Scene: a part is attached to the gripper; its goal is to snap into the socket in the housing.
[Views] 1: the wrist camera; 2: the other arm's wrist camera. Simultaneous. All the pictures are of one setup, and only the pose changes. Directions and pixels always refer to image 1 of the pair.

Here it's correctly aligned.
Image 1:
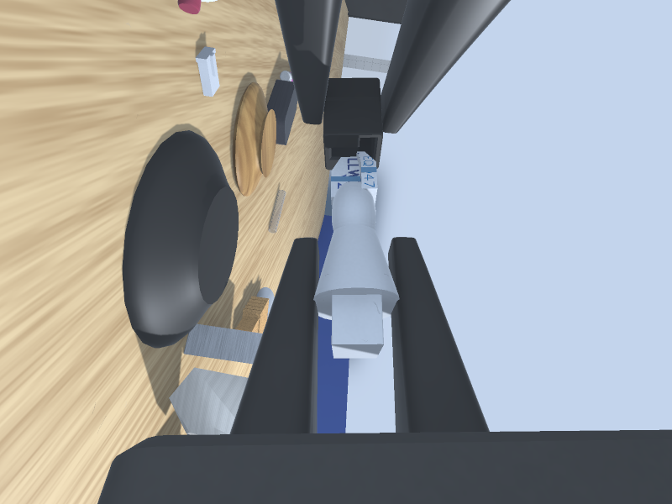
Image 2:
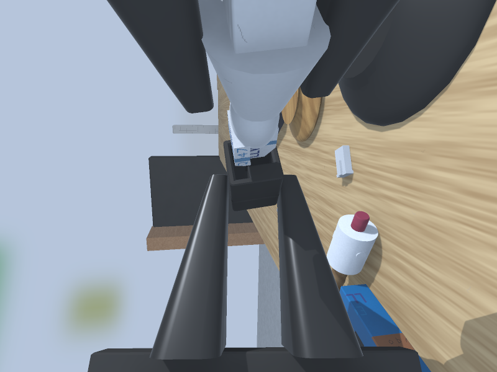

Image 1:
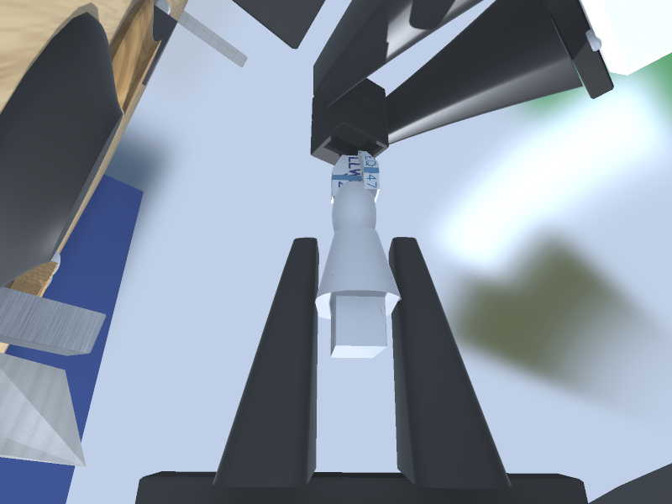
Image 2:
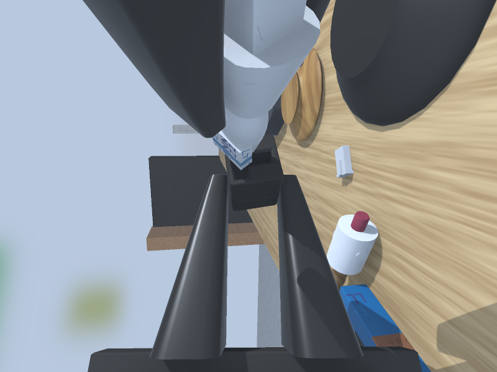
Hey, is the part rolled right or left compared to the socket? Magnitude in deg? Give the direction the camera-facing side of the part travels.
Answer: Left, 31.8°
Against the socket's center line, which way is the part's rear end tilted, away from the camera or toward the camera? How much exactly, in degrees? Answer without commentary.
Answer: Away, 1.4°
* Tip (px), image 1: [353, 157]

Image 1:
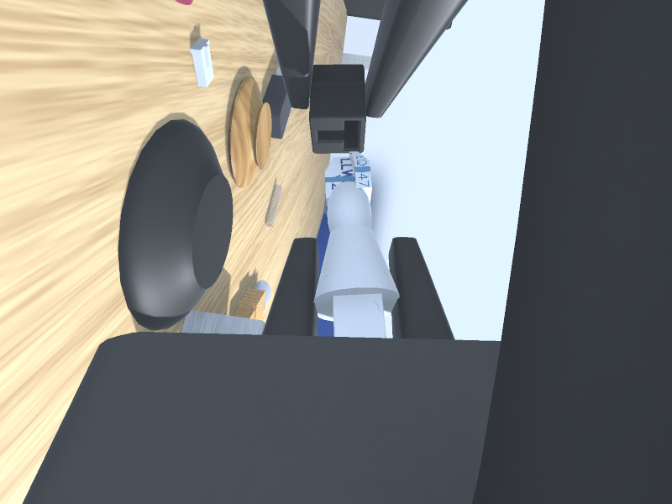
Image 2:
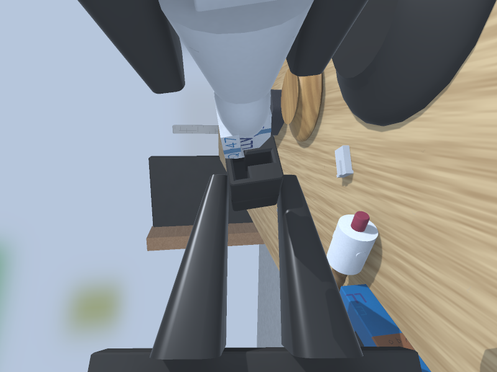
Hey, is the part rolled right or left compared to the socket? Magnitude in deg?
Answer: 0.0°
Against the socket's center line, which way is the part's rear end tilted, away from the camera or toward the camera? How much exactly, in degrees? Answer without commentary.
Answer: 0.0°
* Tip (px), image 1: [345, 159]
